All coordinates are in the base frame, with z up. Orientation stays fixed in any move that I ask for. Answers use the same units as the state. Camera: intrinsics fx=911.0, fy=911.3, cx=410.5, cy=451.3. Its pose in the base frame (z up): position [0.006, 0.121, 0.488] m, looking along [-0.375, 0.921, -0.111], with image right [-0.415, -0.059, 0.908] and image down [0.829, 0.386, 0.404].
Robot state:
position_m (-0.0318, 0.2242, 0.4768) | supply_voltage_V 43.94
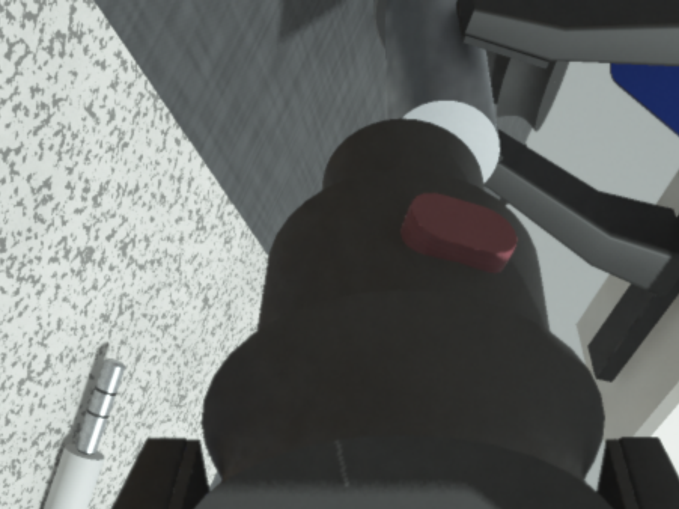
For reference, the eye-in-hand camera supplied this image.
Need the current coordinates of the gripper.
(-0.0318, 0.2242, 0.4768)

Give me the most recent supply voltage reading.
43.94 V
